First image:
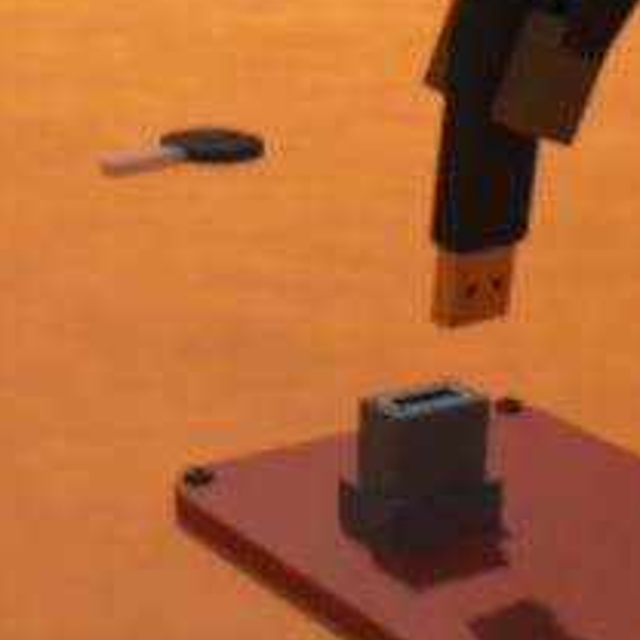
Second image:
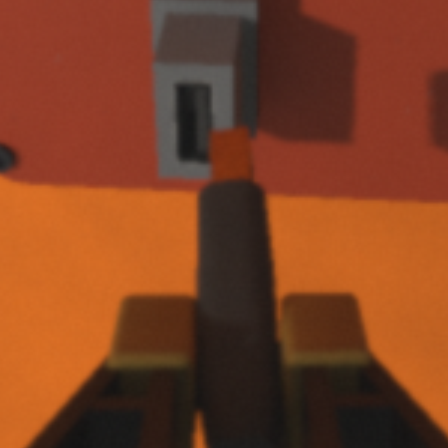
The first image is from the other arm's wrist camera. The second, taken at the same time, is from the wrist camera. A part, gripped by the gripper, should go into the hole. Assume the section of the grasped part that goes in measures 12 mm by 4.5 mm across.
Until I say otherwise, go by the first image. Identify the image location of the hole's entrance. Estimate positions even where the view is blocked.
[424, 397]
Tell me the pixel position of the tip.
[469, 318]
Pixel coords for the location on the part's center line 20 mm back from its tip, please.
[484, 186]
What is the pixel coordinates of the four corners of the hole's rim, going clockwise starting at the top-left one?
[382, 400], [447, 386], [466, 395], [400, 409]
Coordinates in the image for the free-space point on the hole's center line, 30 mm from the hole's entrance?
[432, 200]
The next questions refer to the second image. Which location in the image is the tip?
[234, 169]
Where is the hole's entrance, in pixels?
[194, 123]
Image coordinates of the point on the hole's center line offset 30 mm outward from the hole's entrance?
[163, 273]
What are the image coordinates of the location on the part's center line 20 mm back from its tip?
[238, 279]
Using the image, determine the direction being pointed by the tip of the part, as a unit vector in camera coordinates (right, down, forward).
[-0.02, -0.61, 0.79]
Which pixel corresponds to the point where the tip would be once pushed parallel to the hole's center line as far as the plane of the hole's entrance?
[243, 106]
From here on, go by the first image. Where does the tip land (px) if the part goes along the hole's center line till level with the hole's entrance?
[464, 407]
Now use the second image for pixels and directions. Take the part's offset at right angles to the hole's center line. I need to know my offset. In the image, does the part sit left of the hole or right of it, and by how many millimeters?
Right of it, 5.8 mm
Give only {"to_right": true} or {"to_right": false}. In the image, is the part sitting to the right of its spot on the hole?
{"to_right": true}
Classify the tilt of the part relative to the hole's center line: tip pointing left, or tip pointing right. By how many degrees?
6.1° left
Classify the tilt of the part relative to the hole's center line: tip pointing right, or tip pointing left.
Left
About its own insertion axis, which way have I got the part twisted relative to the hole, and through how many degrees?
Counterclockwise, through 5.7 degrees.
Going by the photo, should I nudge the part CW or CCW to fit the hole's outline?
Nudge it 5.7° CW.
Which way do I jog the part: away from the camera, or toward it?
away
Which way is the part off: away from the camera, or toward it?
toward
